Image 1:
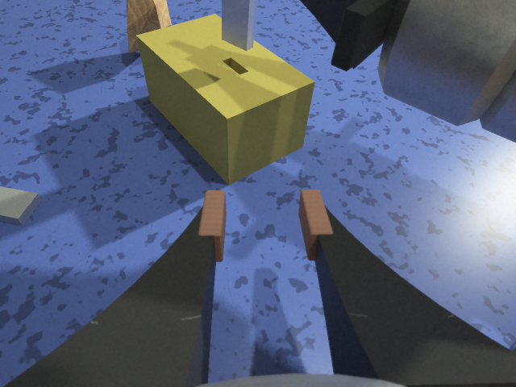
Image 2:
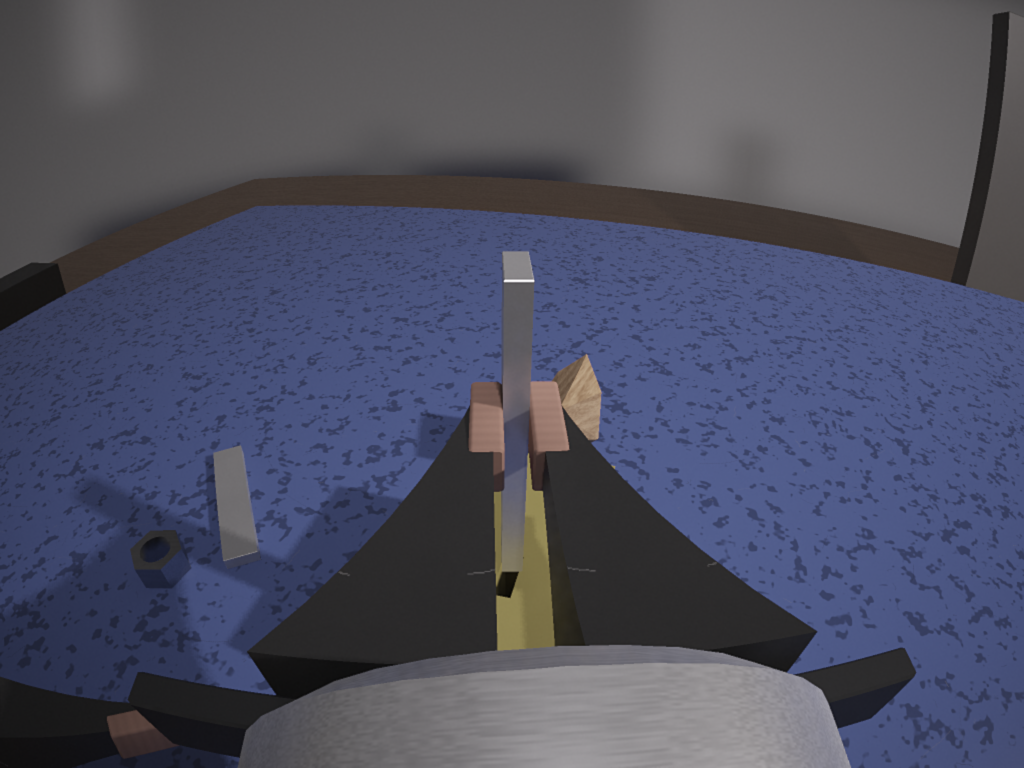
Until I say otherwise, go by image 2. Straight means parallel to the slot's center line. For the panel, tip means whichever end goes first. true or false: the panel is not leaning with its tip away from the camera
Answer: false
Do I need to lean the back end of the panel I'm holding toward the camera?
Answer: No.
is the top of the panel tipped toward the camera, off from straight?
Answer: yes
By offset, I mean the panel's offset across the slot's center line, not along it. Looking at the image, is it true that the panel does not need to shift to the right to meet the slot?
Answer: Yes
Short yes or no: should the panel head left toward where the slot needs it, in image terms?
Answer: Yes
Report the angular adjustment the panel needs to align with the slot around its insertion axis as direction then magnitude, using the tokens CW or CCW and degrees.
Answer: CW 16
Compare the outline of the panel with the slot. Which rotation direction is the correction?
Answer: Clockwise
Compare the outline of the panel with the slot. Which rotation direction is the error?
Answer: Counterclockwise
